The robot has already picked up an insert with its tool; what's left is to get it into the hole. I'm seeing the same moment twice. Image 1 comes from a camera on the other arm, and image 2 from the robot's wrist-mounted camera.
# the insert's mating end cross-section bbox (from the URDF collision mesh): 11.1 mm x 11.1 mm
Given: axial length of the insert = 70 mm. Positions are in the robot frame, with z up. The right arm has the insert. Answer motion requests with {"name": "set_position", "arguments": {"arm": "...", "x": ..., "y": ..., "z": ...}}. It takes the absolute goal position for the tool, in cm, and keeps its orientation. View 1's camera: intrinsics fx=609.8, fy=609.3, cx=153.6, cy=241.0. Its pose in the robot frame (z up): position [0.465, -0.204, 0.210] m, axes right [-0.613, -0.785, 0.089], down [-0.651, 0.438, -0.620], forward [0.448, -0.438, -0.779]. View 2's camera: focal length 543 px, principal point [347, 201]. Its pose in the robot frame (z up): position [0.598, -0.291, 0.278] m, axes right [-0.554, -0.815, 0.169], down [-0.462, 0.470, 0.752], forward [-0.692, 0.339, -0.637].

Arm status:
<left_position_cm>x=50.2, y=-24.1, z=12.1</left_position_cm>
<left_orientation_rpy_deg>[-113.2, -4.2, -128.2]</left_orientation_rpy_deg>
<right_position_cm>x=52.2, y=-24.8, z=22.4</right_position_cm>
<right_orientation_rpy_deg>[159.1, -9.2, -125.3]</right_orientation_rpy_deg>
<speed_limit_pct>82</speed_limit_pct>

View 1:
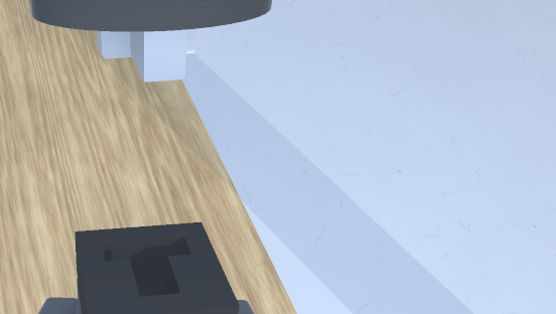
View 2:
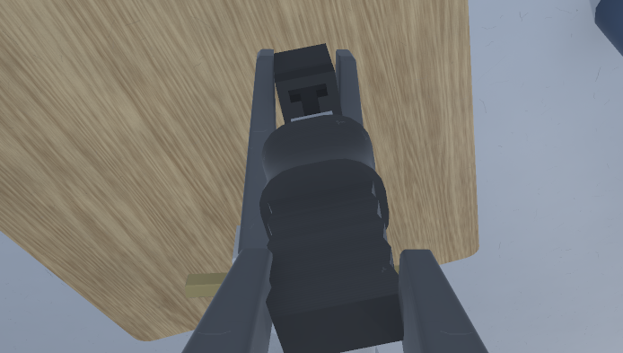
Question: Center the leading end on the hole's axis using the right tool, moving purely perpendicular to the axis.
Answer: {"name": "set_position", "arguments": {"arm": "right", "x": 51.9, "y": -24.7, "z": 22.5}}
